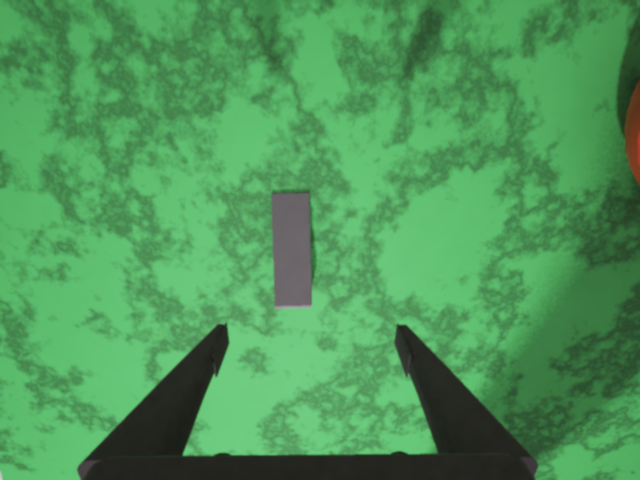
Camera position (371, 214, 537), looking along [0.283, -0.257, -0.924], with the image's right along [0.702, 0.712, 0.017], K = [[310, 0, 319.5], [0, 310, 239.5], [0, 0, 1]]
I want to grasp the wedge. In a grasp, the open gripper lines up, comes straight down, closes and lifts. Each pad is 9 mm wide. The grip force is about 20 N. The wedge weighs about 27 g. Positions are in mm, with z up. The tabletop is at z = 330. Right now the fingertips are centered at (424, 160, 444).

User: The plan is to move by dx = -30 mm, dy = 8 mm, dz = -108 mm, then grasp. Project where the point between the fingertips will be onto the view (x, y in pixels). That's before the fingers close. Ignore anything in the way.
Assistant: (290, 192)

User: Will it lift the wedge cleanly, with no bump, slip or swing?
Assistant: No.

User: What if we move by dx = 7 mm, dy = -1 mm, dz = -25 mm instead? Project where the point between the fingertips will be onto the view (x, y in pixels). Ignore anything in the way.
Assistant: (321, 306)

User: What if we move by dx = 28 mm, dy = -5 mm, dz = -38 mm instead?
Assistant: (343, 320)
